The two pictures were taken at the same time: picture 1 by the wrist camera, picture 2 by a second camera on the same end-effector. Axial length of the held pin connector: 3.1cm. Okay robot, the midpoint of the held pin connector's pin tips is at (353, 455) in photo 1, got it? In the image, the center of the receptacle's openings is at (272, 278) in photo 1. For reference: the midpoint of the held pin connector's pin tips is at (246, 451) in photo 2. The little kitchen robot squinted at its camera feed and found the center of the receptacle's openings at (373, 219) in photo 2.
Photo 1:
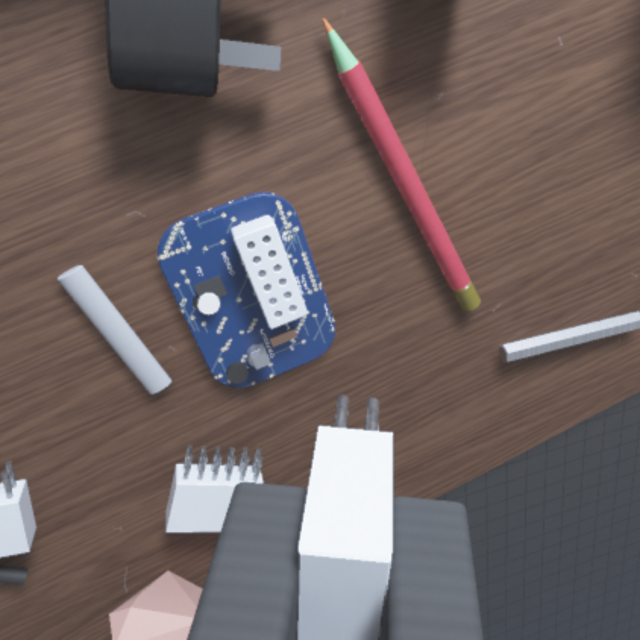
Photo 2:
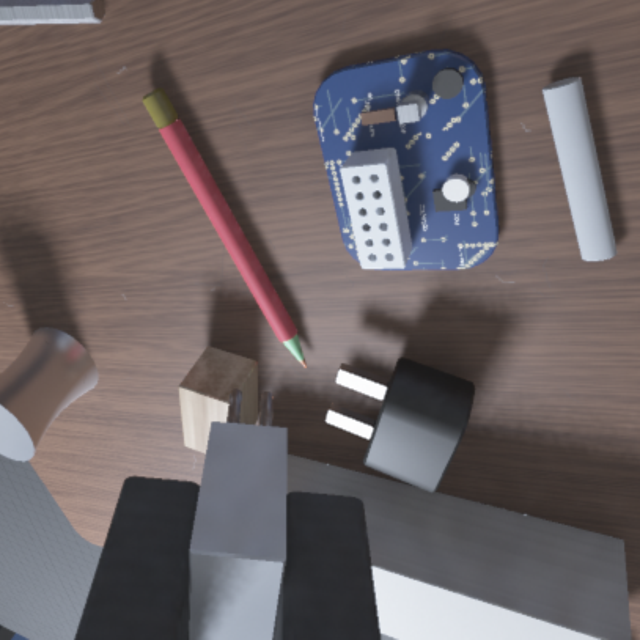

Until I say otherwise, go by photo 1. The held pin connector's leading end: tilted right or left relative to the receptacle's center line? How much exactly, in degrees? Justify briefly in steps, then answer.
Leading end at (353, 455)
30 mm back along its center line: (338, 623)
If it were straight, that would be at (418, 597)
The difference has a component of 83.9 px left
At about 7.65 px/mm, that's 83.9 / 7.65 = 11.0 mm
Its tail end leans asin(11.0 / 30) = 22° that way, so its leading end points right
So: 22° right
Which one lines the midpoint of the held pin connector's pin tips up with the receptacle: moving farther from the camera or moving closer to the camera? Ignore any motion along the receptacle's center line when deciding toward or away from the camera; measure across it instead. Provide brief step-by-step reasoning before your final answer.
Photo 1: leading end at (353, 455), receptacle at (272, 278)
Photo 2: leading end at (246, 451), receptacle at (373, 219)
Let g be the gap along the axis, d the offset away from photo 1's camera, and s the offset to the right in photo 1
s ≈ 0.0 mm
In photo 1 it looks 35.1 mm out along the axis: 0.39 g + 0.92 d = 35.1
In photo 2 it looks 45.4 mm out along the axis: 0.52 g - 0.68 d + 0.52 s = 45.4
Solving: g = 88.3 mm, d = 0.7 mm
So: closer
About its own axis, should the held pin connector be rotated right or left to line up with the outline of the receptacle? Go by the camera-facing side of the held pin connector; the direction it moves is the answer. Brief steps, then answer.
Across its leading end, its midline runs from (333, 453) to (373, 457)
Matched to the receptacle, that would run from (334, 458) to (372, 452)
So it's rolled about 19° right
So: left
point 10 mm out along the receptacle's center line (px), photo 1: (278, 290)
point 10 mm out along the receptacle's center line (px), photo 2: (364, 236)
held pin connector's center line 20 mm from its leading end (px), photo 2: (237, 554)
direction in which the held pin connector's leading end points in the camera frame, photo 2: [0.06, -0.47, 0.88]
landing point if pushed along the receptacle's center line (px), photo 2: (372, 216)
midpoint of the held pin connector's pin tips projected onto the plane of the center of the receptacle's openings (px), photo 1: (273, 280)
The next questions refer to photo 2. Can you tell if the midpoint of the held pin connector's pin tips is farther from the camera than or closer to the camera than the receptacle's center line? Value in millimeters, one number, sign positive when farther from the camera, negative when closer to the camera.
-0.7
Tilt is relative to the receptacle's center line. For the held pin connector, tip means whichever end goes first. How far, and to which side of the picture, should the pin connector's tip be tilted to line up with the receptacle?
17° to the right
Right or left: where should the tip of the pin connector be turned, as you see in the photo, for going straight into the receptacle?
right
